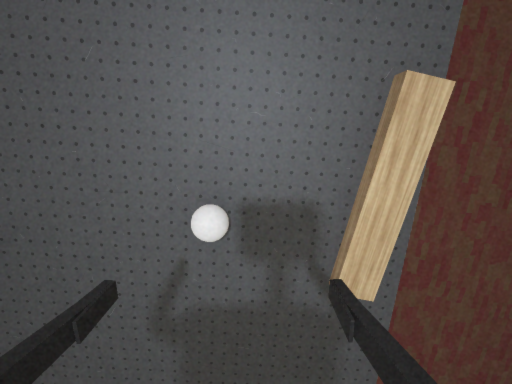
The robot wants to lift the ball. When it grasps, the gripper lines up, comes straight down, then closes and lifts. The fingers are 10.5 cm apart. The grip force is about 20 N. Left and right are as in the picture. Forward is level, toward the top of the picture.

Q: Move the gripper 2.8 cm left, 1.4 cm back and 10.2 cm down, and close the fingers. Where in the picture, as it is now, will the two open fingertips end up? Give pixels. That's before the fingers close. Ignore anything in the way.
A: (151, 233) and (265, 232)

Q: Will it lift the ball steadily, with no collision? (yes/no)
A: no

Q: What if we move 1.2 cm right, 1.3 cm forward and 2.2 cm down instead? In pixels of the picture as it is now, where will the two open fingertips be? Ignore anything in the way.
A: (156, 245) and (340, 244)

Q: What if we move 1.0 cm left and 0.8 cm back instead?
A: (98, 303) and (307, 302)
